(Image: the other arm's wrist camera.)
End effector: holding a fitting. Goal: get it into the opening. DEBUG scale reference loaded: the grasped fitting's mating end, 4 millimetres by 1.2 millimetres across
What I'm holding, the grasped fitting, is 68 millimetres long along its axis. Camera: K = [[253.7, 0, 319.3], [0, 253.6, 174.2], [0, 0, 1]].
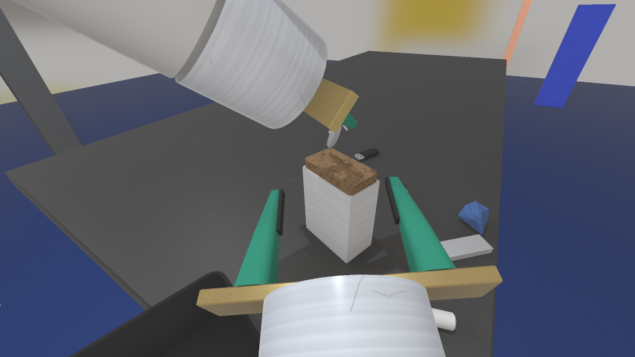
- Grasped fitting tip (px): (329, 148)
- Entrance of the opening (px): (324, 154)
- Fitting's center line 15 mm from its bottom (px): (332, 140)
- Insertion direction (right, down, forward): [0.02, 0.84, 0.55]
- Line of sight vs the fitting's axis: 29°
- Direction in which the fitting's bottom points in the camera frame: [-0.13, 0.36, 0.93]
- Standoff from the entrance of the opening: 5.6 mm
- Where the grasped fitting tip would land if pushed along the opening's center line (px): (329, 153)
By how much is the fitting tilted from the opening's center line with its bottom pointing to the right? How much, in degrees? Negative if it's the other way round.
-9
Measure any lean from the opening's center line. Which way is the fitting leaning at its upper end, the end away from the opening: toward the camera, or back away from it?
Toward the camera
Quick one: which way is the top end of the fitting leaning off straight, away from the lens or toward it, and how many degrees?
Toward the lens, 36°
